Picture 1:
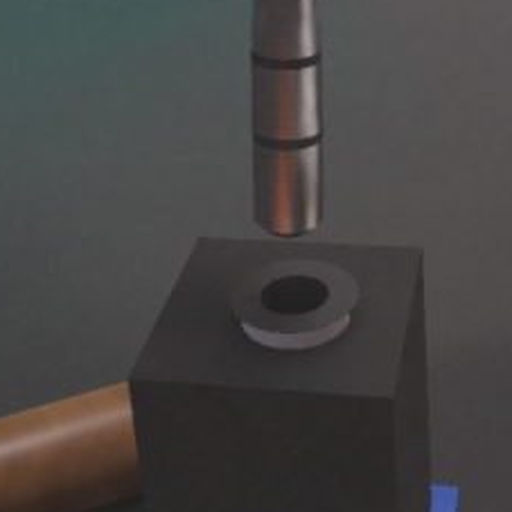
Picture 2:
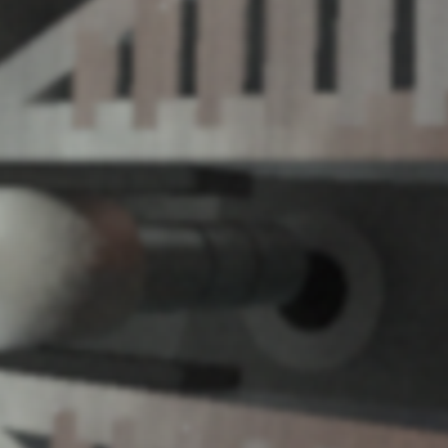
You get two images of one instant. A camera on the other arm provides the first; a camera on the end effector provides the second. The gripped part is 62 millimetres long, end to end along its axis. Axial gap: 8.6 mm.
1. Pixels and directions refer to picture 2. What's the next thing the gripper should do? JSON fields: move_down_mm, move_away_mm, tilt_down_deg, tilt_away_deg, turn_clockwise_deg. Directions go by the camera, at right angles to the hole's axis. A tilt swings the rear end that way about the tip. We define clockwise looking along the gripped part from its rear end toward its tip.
{"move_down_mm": 1.8, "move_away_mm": 0.0, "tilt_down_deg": -2, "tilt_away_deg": -3, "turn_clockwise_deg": 0}
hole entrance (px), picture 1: (294, 295)
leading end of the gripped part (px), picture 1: (288, 226)
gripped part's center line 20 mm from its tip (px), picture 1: (286, 19)
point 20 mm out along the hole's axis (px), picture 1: (279, 104)
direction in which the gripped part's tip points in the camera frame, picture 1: [0.01, 0.96, 0.30]
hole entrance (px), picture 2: (310, 290)
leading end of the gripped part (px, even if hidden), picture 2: (273, 264)
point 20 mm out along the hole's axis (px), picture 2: (215, 284)
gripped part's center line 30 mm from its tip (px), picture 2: (81, 266)
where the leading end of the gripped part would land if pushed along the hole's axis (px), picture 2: (312, 267)
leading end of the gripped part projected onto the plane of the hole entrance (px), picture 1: (294, 305)
